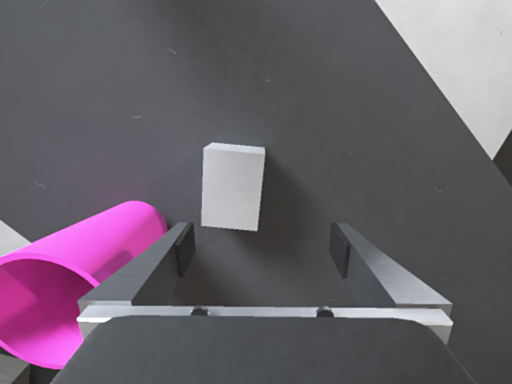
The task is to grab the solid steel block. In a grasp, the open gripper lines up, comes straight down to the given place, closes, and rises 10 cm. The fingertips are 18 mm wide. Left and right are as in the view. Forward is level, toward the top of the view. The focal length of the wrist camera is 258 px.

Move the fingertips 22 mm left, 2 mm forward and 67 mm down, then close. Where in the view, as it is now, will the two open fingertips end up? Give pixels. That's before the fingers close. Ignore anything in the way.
[188, 194] and [280, 194]

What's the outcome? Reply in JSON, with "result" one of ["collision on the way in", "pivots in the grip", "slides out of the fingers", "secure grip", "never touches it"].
{"result": "secure grip"}
